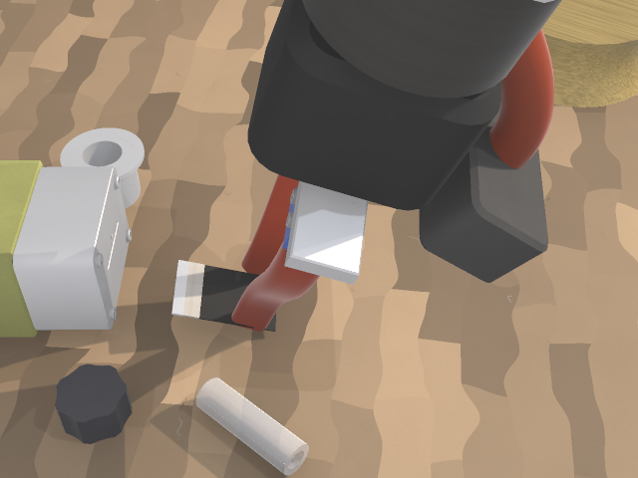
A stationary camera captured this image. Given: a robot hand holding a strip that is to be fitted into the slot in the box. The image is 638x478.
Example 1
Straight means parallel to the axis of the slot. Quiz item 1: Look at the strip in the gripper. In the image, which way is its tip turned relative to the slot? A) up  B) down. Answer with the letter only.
A
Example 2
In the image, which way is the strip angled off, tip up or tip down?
Tip up
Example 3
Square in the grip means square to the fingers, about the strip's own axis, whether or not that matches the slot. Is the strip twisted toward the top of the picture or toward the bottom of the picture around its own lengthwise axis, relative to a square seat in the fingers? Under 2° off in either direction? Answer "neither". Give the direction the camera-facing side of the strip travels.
Up
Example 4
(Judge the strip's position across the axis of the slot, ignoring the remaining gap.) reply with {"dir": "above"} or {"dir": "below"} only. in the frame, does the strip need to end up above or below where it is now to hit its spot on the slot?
{"dir": "above"}
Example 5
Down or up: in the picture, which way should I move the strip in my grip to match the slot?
up
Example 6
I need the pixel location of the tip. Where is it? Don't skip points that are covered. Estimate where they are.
(175, 286)
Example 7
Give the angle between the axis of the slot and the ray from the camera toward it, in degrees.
77.2°
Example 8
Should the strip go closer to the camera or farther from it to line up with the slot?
Farther
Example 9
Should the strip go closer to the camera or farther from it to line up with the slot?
Farther
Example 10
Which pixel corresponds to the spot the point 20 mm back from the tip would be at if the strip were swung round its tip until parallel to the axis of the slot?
(229, 286)
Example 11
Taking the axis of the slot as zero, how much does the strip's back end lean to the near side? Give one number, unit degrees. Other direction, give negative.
-14.1
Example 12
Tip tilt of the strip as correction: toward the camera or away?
As correction, the tip should be tilted 14.1° away from the camera.
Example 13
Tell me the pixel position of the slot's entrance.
(113, 243)
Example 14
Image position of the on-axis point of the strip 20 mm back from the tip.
(228, 295)
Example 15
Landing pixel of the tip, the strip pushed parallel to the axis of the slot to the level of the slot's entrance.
(110, 287)
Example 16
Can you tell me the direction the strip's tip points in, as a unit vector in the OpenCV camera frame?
[-0.96, -0.18, -0.22]
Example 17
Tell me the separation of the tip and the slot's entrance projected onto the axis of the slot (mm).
23.8 mm
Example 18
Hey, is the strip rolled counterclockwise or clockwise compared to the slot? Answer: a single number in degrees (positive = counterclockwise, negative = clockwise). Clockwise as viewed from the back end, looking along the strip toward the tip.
+7.4
